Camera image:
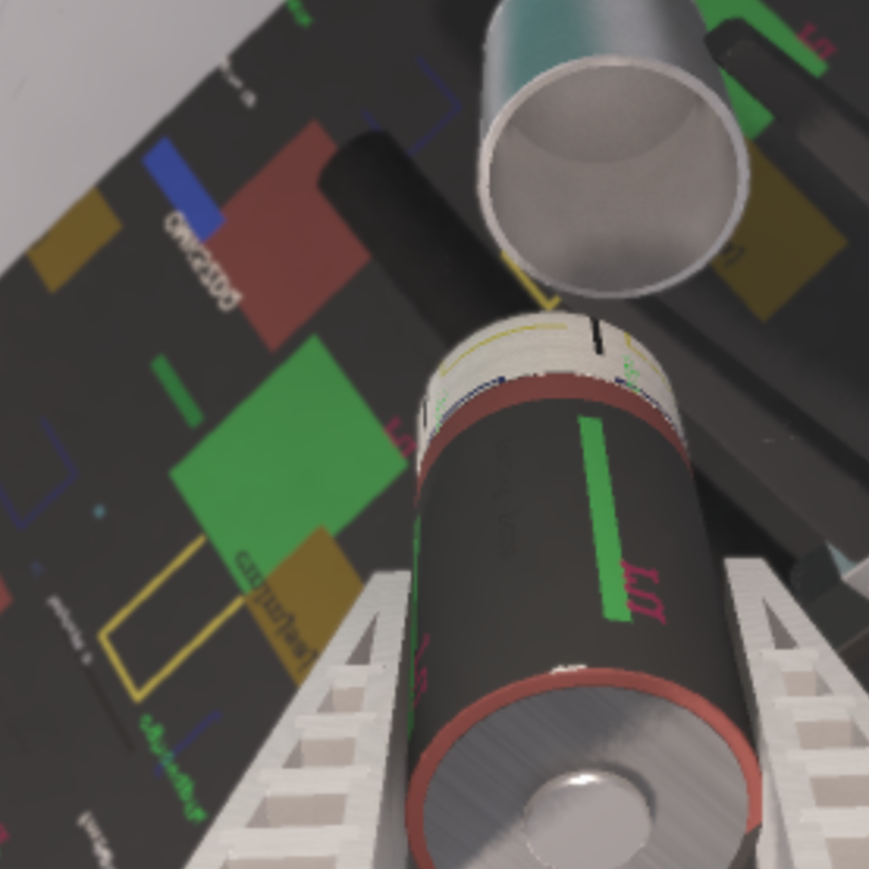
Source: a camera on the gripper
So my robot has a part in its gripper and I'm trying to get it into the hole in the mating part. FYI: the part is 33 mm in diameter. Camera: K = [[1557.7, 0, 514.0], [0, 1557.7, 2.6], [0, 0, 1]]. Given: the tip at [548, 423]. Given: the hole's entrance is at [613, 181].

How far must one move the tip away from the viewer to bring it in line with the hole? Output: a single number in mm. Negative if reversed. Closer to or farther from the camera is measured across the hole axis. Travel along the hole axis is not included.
-23.2
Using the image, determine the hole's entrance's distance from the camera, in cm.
21.3 cm
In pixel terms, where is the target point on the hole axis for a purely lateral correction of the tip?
[623, 257]
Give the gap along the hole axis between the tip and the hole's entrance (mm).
21.1
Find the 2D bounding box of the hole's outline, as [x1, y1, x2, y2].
[489, 66, 738, 291]
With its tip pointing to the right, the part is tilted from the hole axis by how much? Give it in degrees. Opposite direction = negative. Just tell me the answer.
-2
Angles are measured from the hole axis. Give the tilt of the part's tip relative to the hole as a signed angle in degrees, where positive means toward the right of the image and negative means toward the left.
-2°
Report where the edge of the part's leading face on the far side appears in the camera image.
[557, 530]
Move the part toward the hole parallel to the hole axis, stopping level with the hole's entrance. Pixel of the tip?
[545, 335]
